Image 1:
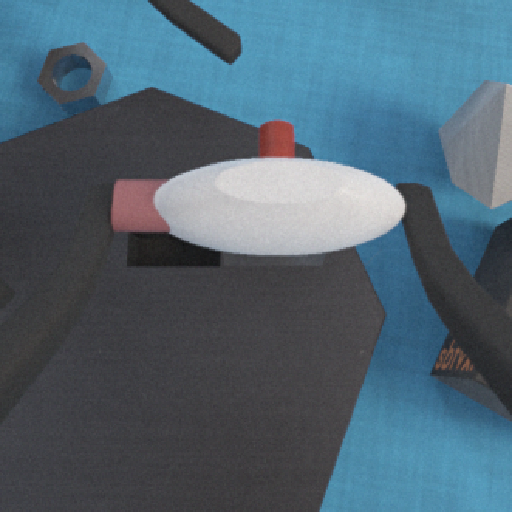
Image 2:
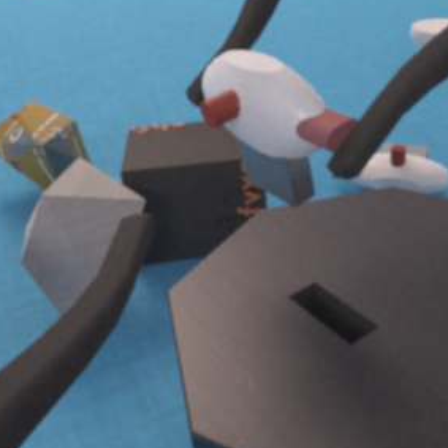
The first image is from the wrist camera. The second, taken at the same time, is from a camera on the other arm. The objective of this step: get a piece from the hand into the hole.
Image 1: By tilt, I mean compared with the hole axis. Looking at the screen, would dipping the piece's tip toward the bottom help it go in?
No
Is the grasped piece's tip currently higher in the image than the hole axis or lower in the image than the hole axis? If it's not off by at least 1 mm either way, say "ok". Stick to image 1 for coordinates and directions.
Lower
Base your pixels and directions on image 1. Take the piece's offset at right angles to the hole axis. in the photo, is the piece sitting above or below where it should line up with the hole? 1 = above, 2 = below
2
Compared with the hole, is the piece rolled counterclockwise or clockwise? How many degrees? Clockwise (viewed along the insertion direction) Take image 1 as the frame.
0°
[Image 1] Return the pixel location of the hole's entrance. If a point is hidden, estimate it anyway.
(174, 248)
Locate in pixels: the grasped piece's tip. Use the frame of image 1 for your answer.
(273, 250)
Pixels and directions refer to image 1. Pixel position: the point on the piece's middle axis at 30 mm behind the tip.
(278, 196)
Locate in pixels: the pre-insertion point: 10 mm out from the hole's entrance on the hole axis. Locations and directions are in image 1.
(168, 241)
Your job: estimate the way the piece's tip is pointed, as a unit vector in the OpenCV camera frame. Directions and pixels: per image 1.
[-0.01, 0.47, 0.88]
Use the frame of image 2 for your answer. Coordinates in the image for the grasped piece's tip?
(280, 188)
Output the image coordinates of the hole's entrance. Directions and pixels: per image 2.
(331, 311)
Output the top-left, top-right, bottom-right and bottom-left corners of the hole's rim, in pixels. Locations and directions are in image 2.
(287, 296), (315, 281), (379, 326), (351, 345)
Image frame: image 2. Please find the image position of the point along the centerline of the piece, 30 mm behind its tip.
(257, 85)
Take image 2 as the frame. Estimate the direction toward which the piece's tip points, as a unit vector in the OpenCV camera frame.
[0.15, 0.83, 0.54]
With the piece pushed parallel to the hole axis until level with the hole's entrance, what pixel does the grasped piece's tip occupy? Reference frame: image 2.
(284, 261)
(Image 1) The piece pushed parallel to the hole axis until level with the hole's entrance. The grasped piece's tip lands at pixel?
(271, 265)
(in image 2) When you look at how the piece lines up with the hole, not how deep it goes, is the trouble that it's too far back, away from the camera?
Yes
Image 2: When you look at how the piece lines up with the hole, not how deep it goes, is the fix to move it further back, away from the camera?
No
